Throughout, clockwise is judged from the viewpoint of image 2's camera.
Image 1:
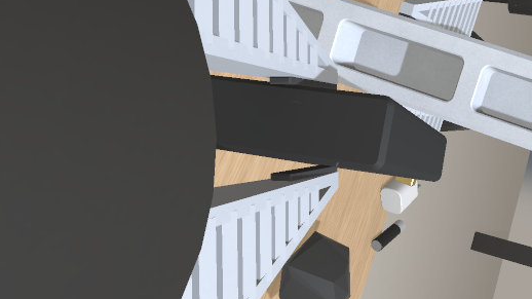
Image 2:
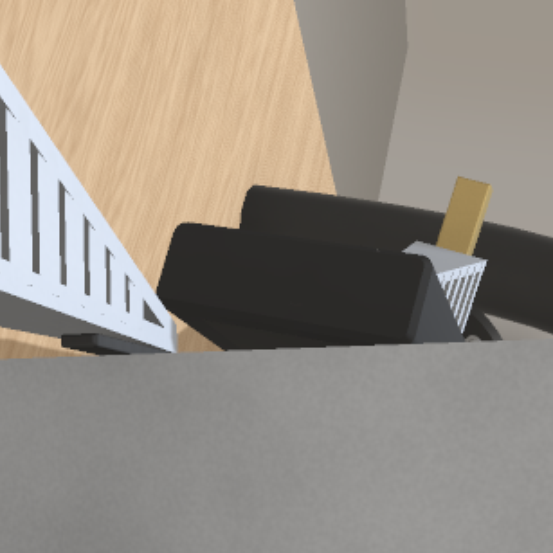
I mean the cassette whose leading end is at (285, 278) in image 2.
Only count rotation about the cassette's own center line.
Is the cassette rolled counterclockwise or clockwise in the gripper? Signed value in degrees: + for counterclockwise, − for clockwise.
7
